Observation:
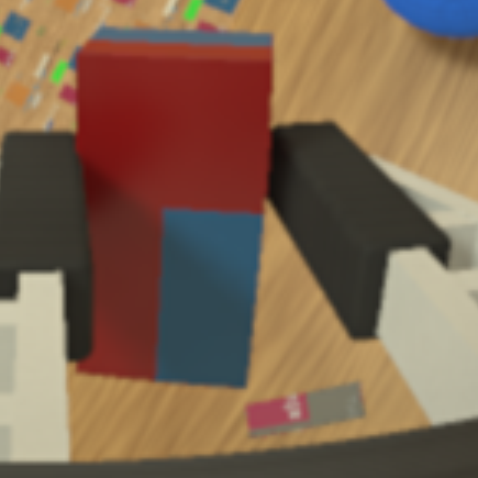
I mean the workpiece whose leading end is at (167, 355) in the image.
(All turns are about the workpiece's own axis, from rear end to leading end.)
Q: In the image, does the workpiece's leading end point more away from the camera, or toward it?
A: Away
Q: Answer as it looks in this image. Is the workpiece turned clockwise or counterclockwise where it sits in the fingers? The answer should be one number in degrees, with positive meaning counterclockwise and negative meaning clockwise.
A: -15
